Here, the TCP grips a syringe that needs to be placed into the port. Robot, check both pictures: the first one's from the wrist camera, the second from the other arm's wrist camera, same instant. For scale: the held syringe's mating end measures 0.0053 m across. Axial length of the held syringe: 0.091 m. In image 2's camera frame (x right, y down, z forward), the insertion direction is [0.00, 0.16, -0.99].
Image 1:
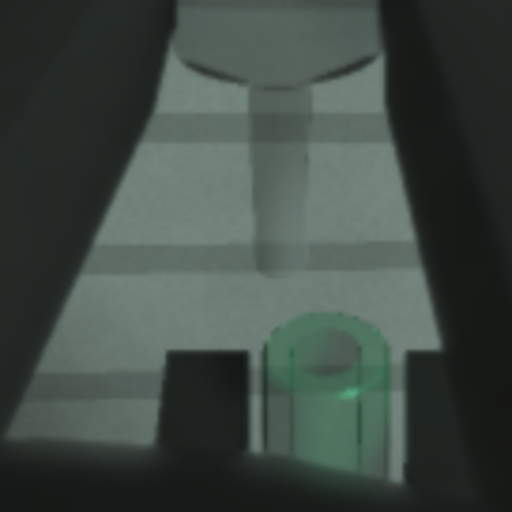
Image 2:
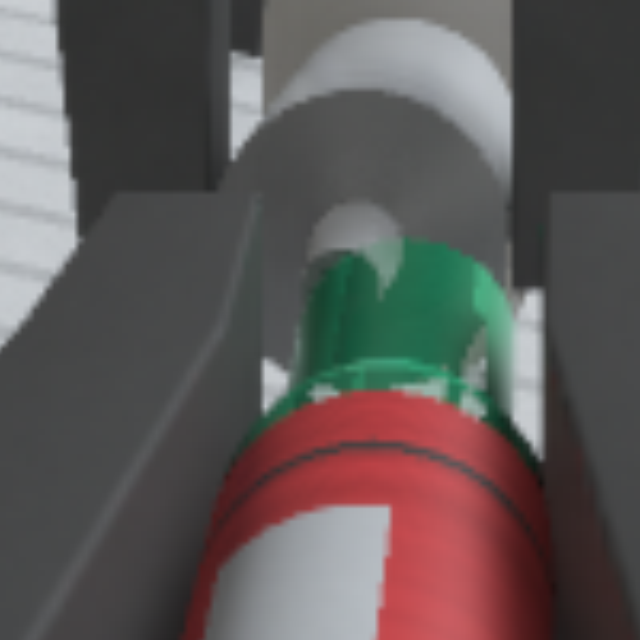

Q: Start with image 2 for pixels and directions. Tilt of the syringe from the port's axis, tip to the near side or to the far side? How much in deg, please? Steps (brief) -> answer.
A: Tip at x=341, y=289
50 mm back along its center line: x=382, y=179
If it were straight, that would be at x=386, y=34
The difference has a component of 140.0 px to the far side
At about 14.91 px/mm, that's 140.0 / 14.91 = 9.4 mm
Its tail end leans asin(9.4 / 50) = 11° that way, so its tip points to the near side
Answer: Near side, 11°
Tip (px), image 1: x=280, y=266
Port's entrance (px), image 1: x=325, y=351
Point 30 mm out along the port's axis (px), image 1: x=326, y=49
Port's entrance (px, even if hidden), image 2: x=407, y=340
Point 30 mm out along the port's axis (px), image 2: x=429, y=162
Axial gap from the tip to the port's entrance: 8.6 mm
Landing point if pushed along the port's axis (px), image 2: x=331, y=345
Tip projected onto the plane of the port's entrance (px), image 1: x=281, y=349

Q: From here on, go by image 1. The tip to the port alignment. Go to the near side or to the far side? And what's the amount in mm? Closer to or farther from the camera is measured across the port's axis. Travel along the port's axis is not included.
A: Near side, 0.4 mm
